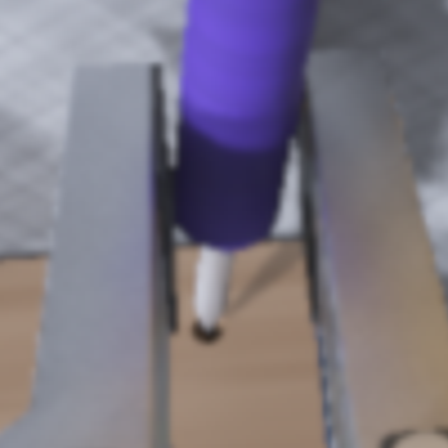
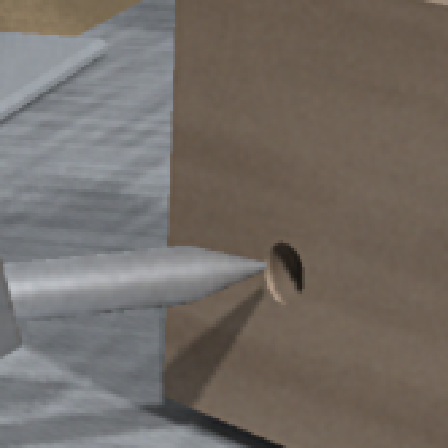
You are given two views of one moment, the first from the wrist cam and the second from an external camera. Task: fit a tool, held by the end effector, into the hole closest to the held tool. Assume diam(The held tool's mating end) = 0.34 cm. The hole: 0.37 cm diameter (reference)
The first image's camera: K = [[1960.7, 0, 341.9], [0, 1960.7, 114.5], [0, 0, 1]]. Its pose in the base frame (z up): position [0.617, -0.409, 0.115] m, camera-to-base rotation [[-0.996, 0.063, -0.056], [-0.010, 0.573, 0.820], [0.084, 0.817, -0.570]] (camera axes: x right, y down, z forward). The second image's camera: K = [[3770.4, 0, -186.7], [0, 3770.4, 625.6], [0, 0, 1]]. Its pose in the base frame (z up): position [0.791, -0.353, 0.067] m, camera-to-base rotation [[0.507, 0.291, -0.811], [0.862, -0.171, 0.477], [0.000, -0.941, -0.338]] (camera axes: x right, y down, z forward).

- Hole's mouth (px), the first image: (208, 329)
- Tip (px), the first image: (208, 327)
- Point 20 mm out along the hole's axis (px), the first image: (199, 232)
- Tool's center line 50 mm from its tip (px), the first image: (246, 50)
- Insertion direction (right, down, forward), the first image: [-0.01, 0.57, 0.82]
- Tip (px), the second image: (264, 266)
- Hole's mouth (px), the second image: (284, 273)
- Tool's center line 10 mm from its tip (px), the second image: (112, 282)
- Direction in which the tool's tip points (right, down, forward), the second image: [0.91, -0.13, 0.39]
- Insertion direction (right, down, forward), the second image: [0.86, -0.17, 0.48]
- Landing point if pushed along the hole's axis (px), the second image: (284, 263)
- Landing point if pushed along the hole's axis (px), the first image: (208, 334)

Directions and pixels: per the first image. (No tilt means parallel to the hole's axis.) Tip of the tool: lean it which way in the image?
Right

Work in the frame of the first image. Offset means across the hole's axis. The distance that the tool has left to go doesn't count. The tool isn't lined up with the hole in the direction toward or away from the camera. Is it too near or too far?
Too near

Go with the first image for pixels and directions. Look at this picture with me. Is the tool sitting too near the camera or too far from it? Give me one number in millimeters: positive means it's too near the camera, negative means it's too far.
+0.6 mm

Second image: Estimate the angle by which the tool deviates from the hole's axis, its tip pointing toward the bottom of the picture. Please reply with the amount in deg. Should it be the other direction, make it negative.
2

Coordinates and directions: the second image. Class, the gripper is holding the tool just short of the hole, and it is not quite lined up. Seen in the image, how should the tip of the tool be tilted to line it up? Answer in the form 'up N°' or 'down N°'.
up 2°
